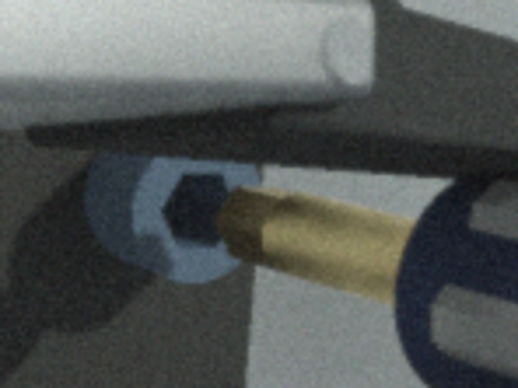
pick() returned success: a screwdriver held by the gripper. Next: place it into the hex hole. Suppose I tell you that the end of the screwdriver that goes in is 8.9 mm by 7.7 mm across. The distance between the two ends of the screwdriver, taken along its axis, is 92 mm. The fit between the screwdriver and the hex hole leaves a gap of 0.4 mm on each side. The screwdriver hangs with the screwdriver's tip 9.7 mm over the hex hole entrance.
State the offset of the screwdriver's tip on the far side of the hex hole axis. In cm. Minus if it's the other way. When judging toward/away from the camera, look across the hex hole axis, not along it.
0.0
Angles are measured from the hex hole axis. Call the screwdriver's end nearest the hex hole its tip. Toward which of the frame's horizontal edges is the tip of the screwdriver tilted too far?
Toward the bottom edge
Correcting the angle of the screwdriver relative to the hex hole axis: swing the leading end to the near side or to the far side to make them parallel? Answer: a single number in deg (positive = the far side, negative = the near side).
+1.2
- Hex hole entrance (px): x=199, y=210
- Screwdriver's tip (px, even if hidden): x=246, y=220
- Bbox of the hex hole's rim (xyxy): [162, 173, 235, 248]
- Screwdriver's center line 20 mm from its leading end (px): x=353, y=249
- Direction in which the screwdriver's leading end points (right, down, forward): [-0.66, -0.18, 0.73]
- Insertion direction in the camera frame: [-0.64, -0.20, 0.74]
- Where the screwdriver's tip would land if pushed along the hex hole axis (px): x=202, y=205
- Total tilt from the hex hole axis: 2.4°
